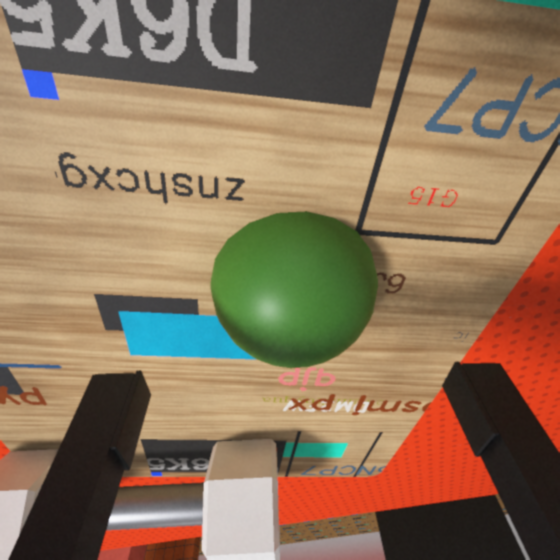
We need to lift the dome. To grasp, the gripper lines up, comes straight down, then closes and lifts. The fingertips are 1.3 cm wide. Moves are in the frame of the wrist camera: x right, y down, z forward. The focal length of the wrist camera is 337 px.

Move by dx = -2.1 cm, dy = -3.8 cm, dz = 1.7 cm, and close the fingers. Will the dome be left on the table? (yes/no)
yes
